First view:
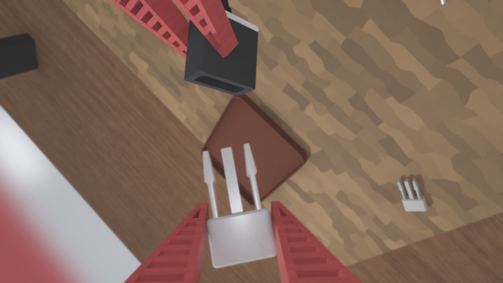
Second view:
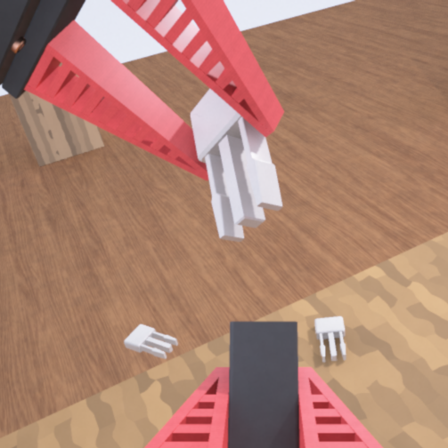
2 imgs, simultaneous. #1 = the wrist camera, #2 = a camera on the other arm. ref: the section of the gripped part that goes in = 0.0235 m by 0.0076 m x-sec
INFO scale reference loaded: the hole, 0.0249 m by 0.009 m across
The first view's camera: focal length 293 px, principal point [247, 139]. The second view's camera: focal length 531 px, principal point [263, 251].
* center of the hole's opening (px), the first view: [220, 84]
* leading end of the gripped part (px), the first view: [226, 149]
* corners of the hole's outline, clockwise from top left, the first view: [193, 80], [202, 75], [246, 89], [235, 93]
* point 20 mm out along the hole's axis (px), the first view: [217, 125]
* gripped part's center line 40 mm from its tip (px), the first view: [242, 238]
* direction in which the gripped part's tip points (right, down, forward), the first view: [-0.19, -0.96, 0.22]
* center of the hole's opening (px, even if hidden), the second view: [263, 331]
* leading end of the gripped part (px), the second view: [250, 223]
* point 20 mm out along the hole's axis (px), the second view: [263, 257]
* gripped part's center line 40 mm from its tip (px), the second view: [226, 114]
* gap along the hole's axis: 31.1 mm
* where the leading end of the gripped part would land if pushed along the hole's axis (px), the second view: [249, 332]
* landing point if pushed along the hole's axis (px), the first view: [230, 84]
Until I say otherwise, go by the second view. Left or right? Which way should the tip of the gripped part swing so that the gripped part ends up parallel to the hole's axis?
left
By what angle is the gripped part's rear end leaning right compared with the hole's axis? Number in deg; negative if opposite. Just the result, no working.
-11
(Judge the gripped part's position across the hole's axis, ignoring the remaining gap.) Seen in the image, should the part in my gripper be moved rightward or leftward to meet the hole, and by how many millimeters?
Rightward, 3.8 mm
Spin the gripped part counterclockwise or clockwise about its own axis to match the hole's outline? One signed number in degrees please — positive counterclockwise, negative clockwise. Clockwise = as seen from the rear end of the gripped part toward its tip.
-38
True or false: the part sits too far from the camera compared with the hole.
True
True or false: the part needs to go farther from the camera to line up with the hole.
False
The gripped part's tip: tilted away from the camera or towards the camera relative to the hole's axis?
towards
